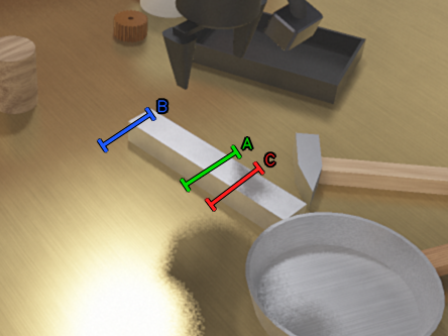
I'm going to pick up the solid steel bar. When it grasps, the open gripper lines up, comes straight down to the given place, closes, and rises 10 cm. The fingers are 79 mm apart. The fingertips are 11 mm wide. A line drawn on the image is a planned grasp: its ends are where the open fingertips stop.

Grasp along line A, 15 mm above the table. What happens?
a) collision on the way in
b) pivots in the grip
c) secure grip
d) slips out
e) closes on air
c
